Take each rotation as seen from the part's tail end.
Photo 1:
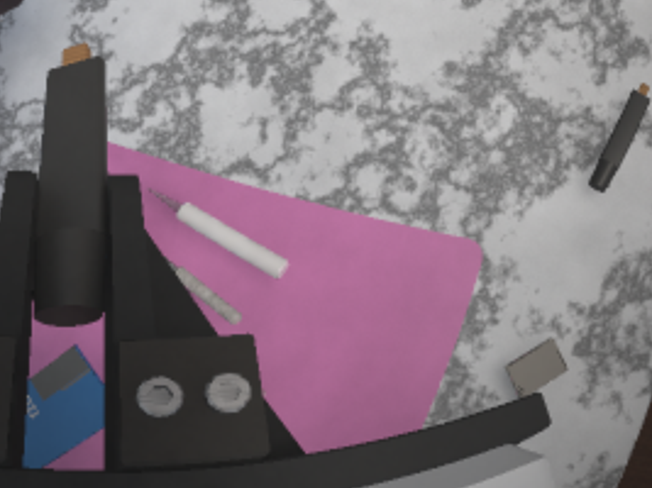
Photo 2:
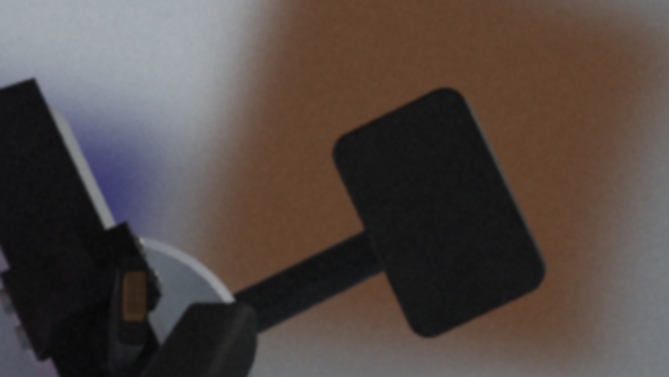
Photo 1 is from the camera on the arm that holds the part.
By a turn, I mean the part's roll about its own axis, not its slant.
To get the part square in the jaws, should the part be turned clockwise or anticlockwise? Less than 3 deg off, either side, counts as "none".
clockwise
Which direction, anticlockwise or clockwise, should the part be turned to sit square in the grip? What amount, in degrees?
clockwise, 24 deg
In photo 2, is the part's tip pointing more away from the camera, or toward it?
toward
